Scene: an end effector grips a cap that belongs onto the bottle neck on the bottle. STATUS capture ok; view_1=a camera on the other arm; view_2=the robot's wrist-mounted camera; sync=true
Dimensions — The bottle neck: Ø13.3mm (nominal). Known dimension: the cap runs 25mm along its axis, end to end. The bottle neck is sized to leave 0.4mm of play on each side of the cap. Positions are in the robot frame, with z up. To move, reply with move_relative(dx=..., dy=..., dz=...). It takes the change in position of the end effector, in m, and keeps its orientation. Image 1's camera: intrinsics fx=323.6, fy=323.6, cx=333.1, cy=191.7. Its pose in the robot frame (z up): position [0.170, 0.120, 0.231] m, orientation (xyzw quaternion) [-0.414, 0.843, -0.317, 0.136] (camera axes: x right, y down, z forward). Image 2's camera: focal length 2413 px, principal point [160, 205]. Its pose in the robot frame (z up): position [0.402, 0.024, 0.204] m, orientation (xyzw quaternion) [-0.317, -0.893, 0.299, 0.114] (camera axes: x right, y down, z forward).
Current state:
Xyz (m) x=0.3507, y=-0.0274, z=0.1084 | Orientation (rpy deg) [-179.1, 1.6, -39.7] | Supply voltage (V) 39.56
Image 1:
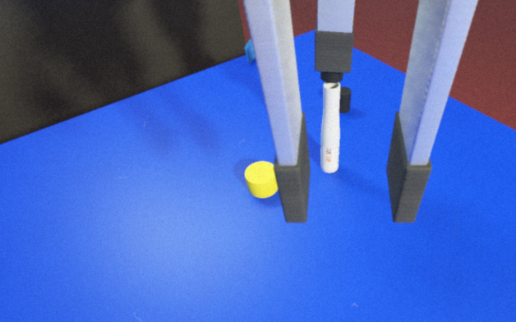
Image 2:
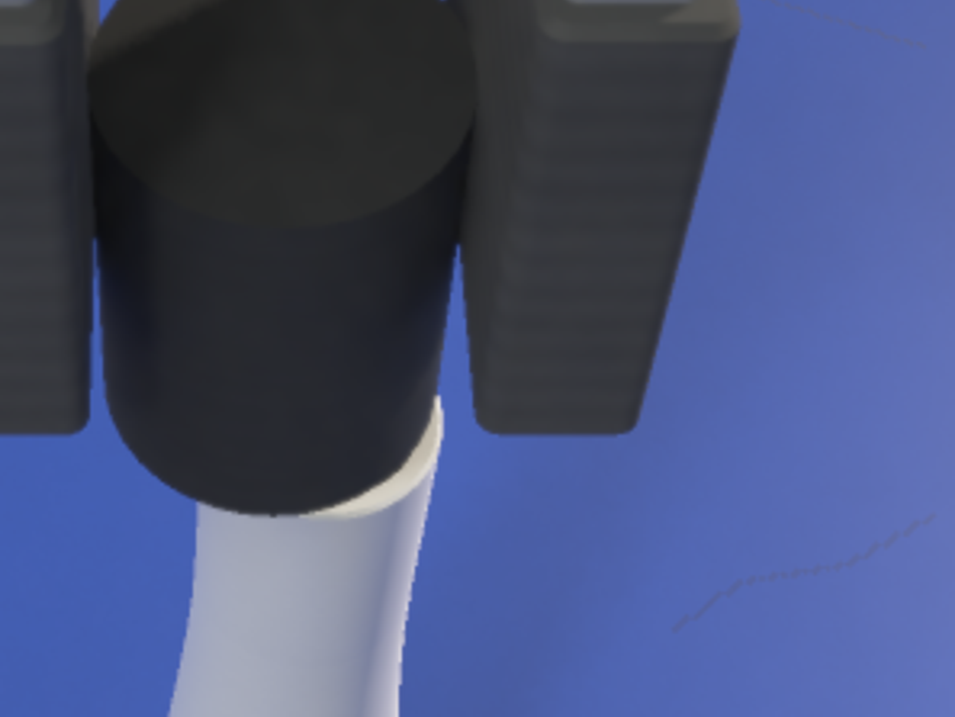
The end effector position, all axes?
x=0.3507, y=-0.0274, z=0.1084
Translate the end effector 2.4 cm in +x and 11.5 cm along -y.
move_relative(dx=0.0240, dy=-0.1150, dz=0.0000)
